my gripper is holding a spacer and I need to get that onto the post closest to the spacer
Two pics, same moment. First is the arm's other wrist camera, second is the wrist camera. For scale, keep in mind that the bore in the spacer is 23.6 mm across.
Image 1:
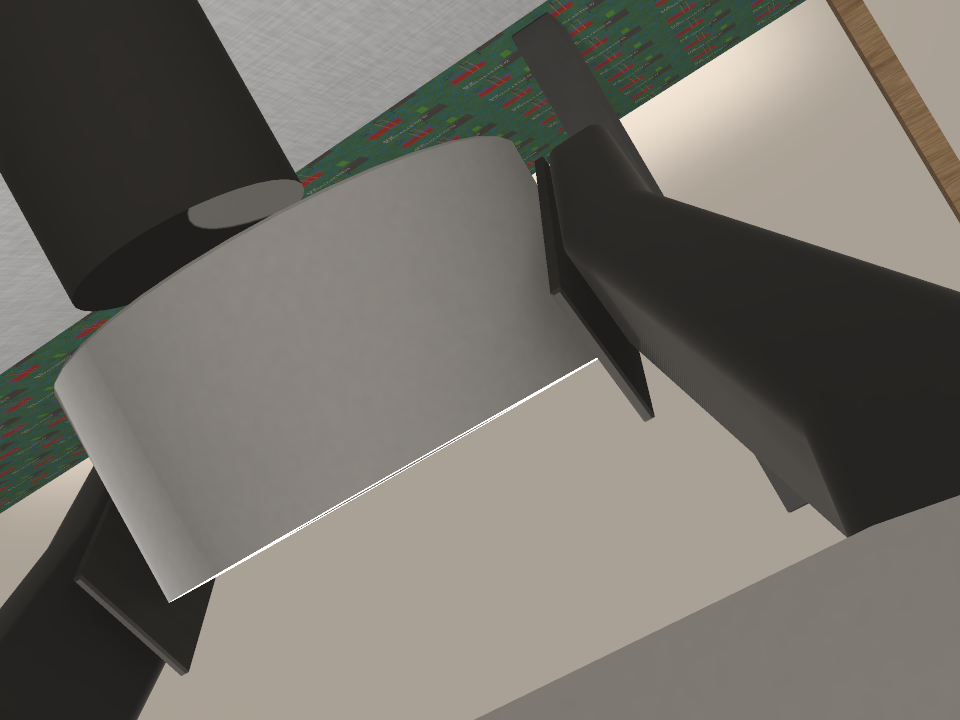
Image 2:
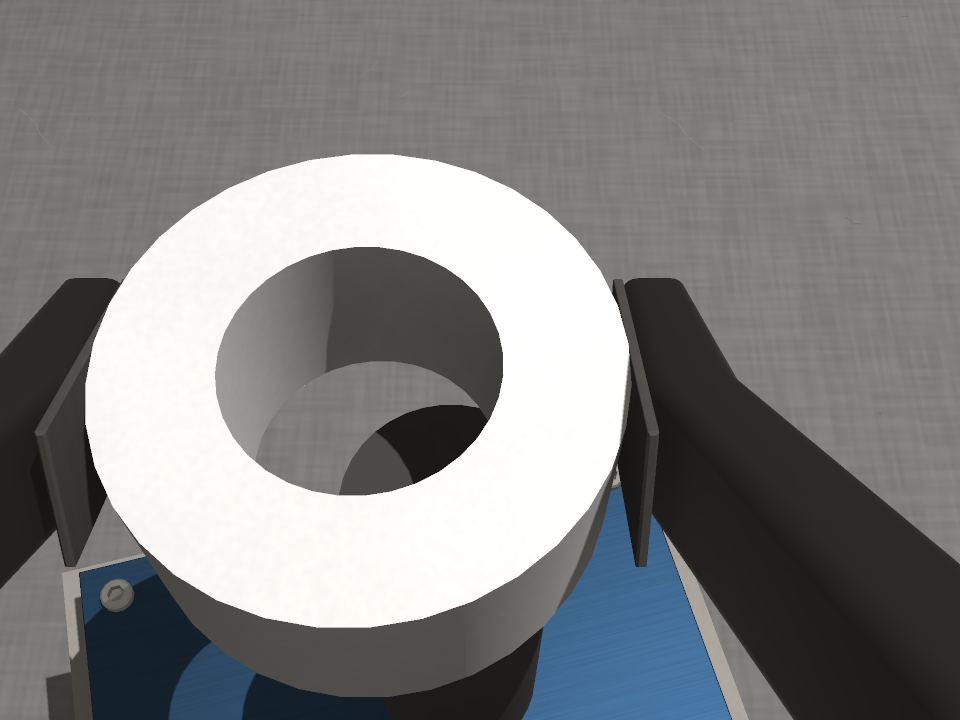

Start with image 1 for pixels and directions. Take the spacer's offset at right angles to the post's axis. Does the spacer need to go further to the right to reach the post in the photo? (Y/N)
N
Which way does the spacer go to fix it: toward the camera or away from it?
Away from the camera, 2.1 mm.
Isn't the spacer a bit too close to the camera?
Yes
